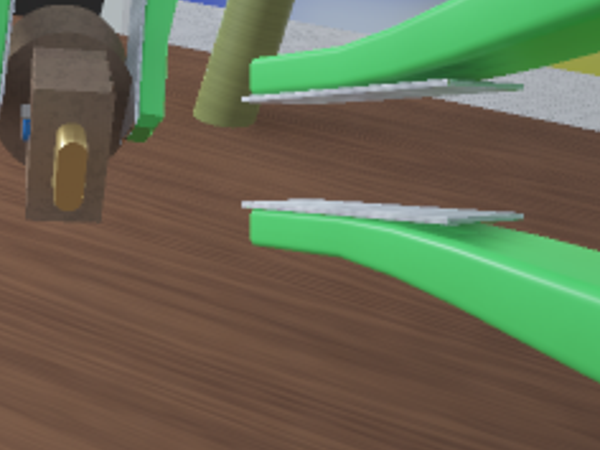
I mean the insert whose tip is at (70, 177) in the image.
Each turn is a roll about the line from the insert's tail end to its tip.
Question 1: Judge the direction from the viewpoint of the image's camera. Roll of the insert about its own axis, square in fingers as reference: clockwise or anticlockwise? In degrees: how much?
5 degrees anticlockwise
